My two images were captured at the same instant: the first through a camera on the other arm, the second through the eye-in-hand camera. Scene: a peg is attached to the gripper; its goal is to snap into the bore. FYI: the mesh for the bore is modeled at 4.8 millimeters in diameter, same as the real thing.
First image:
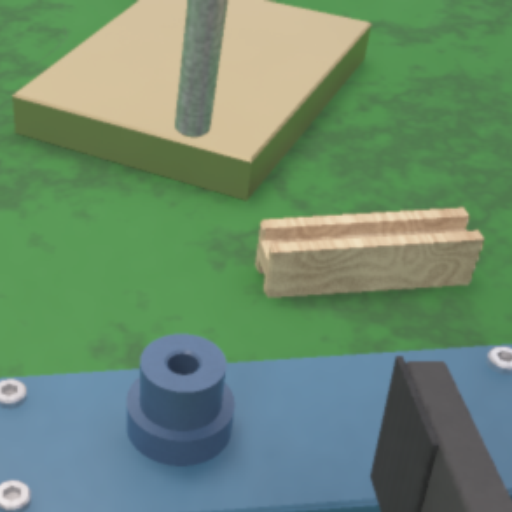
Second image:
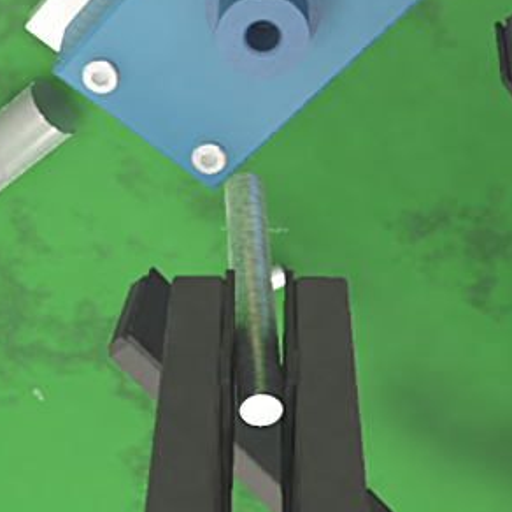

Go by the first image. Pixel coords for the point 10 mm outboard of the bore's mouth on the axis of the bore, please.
(187, 309)

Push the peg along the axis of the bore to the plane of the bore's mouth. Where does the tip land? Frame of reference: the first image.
(177, 352)

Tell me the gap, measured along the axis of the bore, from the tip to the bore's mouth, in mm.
37 mm

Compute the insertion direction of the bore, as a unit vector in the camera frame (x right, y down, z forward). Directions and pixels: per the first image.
[0.01, 0.70, 0.72]

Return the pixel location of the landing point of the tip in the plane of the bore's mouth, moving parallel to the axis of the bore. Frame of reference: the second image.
(248, 30)

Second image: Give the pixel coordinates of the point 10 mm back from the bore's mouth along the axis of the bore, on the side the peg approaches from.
(262, 75)

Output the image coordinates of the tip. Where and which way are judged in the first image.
(192, 129)

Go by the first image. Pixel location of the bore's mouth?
(183, 362)

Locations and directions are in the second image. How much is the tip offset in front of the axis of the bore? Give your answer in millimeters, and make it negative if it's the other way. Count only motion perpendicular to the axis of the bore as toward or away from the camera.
1

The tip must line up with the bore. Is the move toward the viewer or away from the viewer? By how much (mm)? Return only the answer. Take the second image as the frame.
Away, 1 mm

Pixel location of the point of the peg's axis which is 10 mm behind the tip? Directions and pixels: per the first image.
(201, 51)

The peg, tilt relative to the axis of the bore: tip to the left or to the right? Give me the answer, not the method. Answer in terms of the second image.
Left

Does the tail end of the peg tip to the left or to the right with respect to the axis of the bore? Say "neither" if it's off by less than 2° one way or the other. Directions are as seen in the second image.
Right

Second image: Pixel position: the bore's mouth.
(262, 38)

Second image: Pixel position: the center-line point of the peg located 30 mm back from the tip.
(258, 366)

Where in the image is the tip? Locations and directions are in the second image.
(244, 187)

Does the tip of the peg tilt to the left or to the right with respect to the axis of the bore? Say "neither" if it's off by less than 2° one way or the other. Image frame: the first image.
Left

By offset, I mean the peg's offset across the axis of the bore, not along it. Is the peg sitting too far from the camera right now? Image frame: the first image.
Yes

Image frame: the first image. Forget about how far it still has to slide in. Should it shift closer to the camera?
Yes

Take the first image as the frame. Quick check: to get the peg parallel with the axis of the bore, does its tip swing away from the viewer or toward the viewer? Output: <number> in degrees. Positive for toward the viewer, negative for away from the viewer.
2
